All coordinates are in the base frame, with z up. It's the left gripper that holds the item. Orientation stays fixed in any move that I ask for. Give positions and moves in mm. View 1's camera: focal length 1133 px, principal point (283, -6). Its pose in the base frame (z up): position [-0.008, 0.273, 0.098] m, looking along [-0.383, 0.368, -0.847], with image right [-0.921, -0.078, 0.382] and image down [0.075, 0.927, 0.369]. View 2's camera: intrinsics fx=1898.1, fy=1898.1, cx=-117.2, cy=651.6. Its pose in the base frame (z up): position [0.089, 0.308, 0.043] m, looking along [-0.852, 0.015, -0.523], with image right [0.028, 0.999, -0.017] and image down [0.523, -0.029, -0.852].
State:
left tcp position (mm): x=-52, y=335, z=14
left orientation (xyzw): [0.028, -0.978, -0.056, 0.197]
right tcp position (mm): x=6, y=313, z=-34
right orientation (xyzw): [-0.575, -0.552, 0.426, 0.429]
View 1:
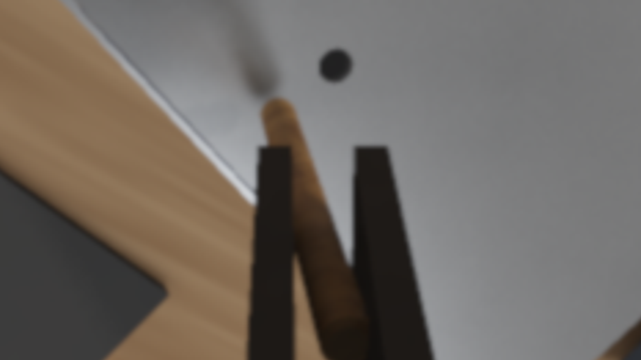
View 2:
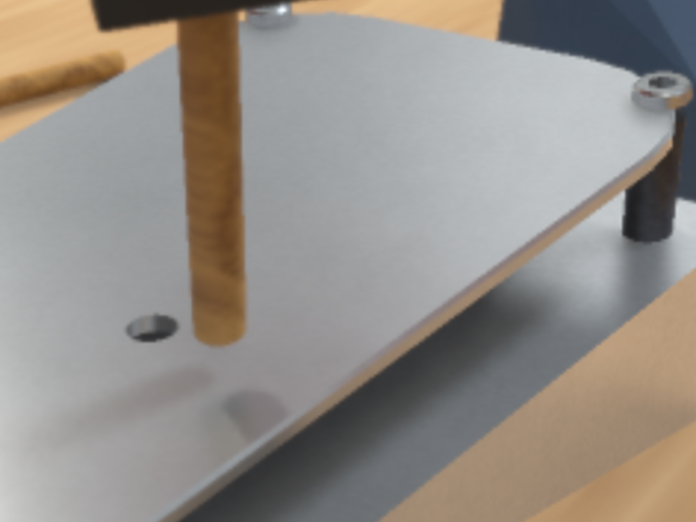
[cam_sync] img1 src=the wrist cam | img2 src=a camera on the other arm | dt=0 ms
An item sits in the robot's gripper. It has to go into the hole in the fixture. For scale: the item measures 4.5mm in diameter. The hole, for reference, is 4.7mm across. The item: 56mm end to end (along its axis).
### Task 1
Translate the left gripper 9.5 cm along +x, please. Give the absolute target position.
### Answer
x=43, y=335, z=14
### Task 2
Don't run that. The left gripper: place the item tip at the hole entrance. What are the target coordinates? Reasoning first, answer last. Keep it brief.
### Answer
Now at x=-52, y=335, z=14
Move by x=-9, y=-4, z=-3
x: -52 - 9 = -61
y: 335 - 4 = 331
z: 14 - 3 = 11
Final answer: x=-61, y=331, z=11
